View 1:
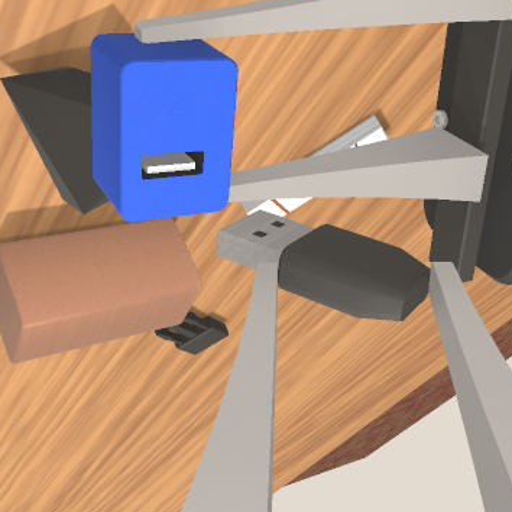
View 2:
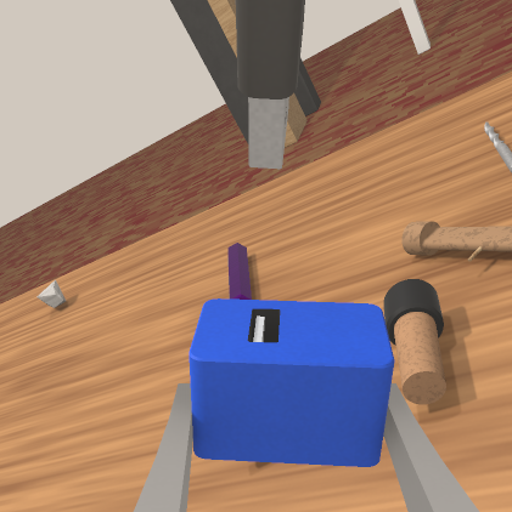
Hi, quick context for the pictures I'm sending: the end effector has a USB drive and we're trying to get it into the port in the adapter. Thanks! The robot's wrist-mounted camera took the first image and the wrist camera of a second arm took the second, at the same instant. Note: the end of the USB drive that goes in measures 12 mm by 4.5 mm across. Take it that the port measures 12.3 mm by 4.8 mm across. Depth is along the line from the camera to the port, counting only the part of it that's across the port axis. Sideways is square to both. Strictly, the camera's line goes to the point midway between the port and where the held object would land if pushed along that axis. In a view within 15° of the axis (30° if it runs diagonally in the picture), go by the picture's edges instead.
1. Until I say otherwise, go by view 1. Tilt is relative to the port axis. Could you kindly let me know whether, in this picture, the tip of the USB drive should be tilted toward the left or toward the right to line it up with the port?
The tip should be tilted toward the right.

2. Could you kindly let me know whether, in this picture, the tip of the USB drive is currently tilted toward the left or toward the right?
The tip is tilted toward the left.

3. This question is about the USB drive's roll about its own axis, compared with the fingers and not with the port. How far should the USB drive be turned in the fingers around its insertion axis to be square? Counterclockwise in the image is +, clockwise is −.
13°

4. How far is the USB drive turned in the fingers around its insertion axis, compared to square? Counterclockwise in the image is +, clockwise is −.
-13°

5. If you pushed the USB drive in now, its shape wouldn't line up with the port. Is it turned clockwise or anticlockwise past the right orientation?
It's turned clockwise past it.

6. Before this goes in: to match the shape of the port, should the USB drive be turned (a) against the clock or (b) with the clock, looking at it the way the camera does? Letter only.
a

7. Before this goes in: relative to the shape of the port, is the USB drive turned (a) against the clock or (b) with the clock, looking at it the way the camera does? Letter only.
b

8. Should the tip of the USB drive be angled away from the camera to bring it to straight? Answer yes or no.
yes

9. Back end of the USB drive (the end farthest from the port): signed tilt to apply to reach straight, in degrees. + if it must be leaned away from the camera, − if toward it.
-21°
